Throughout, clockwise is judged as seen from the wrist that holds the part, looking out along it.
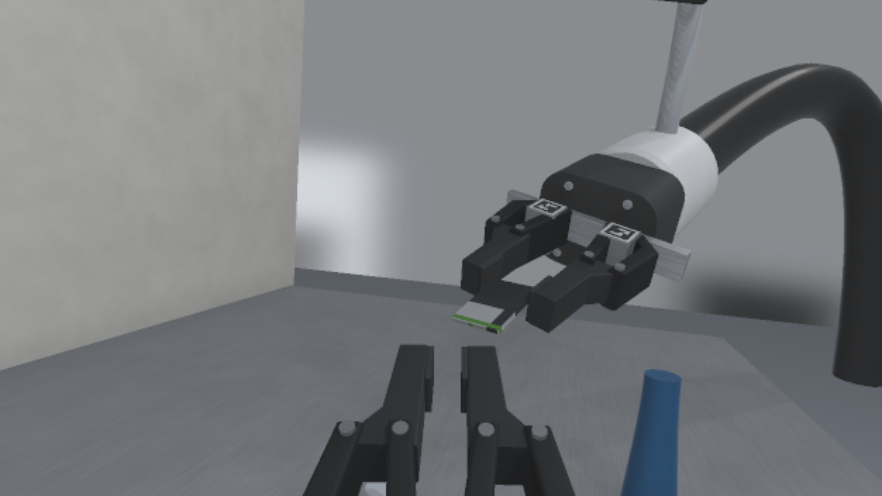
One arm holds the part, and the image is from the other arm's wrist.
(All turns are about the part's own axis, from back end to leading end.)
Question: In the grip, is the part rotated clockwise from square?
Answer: yes
